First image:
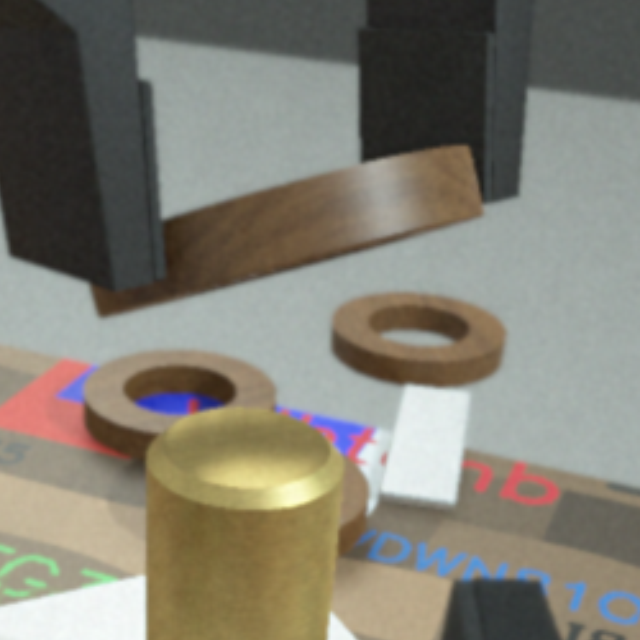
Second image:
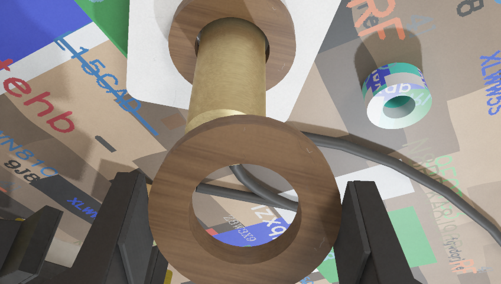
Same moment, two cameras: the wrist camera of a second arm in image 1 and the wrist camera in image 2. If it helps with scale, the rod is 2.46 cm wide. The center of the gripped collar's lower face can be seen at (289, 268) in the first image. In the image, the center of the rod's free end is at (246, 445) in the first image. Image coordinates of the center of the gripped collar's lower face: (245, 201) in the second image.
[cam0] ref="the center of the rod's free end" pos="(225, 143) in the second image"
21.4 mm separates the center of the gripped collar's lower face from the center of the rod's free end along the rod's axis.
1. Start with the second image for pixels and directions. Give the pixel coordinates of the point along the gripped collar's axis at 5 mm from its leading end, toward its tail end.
(244, 210)

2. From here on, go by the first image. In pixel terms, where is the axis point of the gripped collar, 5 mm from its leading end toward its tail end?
(278, 227)

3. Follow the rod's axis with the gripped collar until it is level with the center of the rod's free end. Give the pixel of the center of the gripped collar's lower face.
(278, 427)

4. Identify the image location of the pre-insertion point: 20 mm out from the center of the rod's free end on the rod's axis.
(254, 294)

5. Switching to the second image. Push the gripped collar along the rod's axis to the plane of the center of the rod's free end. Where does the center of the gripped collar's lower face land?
(247, 140)

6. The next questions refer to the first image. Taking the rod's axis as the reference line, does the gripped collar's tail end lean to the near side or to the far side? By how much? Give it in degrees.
22 degrees to the far side

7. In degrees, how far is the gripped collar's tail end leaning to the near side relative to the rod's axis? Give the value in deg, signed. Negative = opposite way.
-22

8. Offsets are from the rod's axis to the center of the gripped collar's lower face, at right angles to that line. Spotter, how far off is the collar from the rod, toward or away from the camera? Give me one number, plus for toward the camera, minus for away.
-5.5 mm

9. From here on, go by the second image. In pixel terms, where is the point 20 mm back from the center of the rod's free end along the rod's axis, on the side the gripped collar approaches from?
(220, 199)

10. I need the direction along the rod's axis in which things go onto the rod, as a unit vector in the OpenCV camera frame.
[0.02, -0.74, 0.67]

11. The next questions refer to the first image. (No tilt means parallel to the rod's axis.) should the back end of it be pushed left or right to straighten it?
right

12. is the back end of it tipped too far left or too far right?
left
